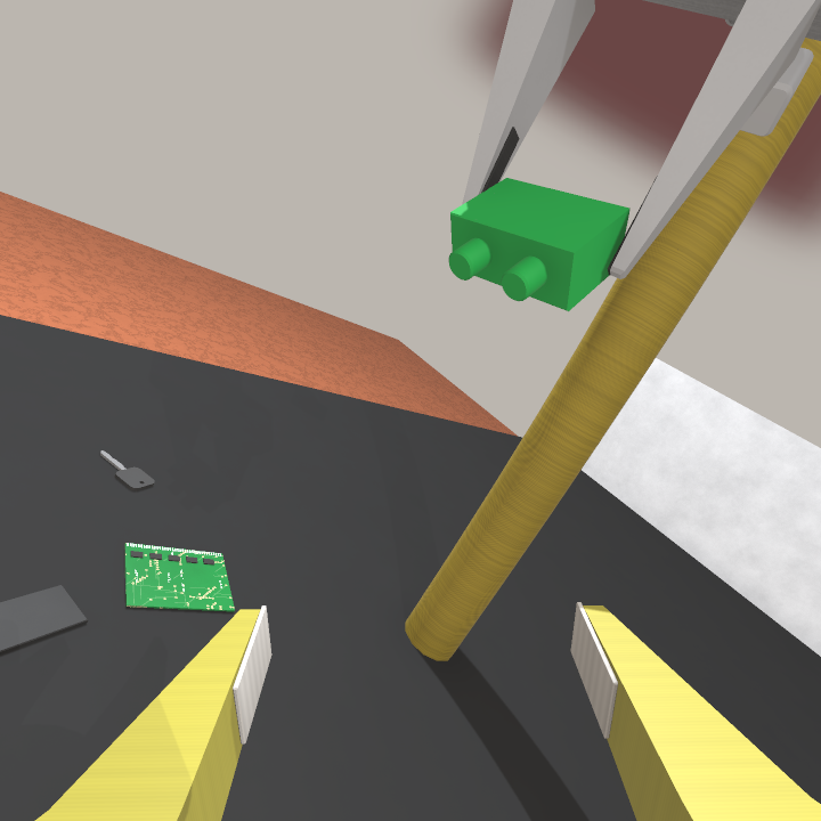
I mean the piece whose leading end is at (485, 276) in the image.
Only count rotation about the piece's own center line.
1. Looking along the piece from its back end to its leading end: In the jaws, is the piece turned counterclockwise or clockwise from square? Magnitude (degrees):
10° clockwise
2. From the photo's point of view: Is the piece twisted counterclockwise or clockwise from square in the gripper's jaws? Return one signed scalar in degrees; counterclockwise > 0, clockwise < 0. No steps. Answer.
10
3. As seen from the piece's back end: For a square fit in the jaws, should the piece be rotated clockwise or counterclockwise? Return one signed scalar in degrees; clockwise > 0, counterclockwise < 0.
-10
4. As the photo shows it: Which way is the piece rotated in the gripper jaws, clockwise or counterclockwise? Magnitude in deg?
10° counterclockwise
